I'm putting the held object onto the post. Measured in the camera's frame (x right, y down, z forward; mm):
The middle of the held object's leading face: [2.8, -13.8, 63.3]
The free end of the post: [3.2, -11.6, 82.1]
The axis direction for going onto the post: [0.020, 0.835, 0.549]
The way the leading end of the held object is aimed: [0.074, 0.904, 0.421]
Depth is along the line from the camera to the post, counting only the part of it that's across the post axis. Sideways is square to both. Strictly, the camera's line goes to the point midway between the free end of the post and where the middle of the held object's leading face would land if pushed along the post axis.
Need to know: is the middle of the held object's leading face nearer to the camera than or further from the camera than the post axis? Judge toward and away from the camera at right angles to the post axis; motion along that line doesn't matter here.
nearer

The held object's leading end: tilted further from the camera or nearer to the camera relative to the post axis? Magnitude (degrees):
nearer, 8°

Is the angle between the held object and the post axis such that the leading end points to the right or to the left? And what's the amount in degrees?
right, 3°
